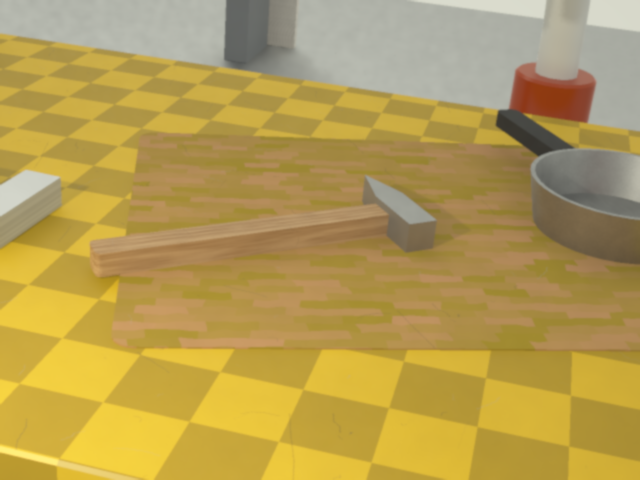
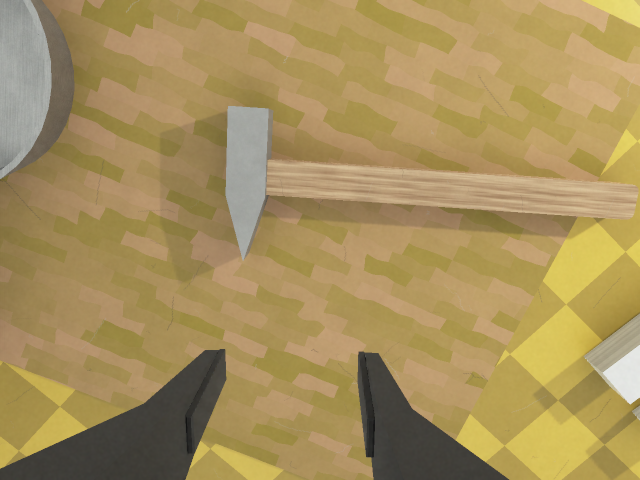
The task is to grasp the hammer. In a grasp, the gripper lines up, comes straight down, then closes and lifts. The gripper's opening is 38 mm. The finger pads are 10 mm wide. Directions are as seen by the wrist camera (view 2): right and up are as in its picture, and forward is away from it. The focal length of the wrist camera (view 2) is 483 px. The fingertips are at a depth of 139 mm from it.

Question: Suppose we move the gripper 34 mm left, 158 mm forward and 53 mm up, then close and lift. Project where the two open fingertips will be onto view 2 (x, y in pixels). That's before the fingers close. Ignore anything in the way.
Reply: (220, 212) and (281, 213)

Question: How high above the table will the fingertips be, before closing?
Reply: 10 mm

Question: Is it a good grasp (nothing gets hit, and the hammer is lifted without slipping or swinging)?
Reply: Yes.
